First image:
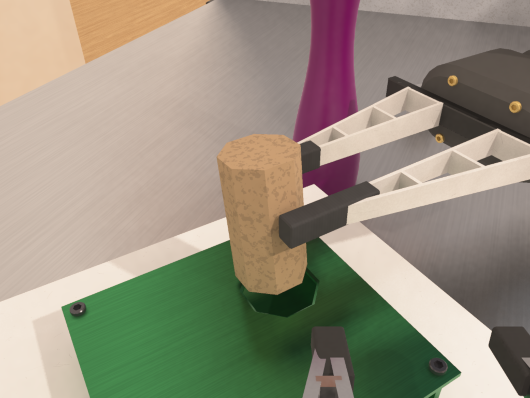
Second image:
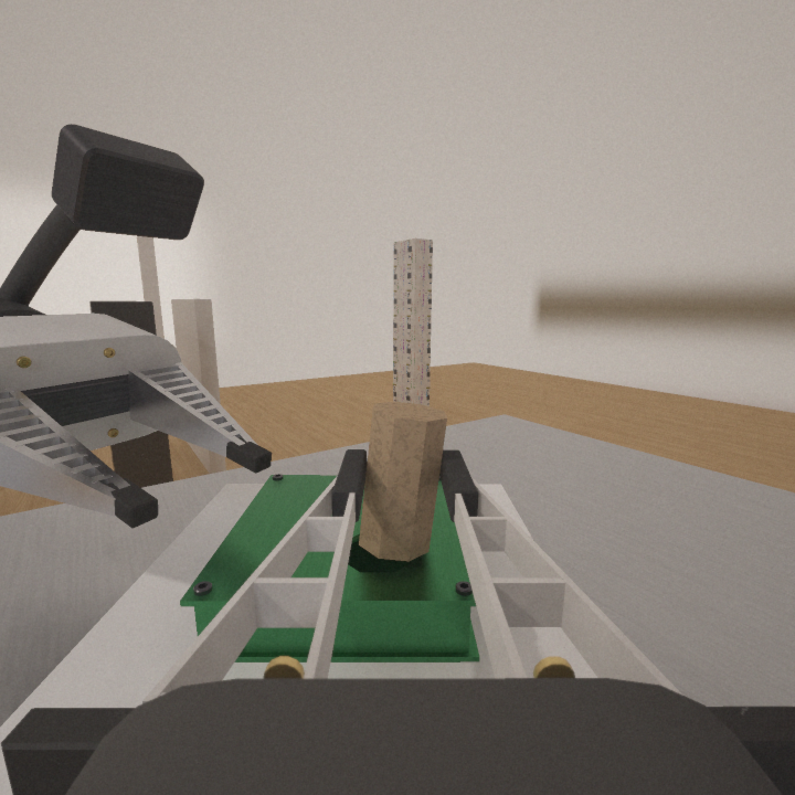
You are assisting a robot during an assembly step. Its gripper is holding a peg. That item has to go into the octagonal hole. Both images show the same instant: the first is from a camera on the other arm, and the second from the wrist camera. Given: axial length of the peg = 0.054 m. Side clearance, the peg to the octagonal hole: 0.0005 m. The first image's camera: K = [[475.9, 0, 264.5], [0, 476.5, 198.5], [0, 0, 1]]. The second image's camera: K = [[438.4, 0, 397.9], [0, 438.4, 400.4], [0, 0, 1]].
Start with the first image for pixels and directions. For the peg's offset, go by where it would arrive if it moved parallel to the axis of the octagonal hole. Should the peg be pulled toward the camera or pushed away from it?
pulled
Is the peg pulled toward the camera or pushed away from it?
pushed
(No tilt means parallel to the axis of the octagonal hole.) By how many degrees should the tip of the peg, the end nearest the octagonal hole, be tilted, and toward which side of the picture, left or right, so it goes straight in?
4° to the left
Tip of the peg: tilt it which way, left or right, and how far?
4° to the left
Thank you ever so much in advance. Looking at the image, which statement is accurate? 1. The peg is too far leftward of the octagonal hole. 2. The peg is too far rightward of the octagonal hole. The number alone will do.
1
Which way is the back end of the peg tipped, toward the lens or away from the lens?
Away from the lens
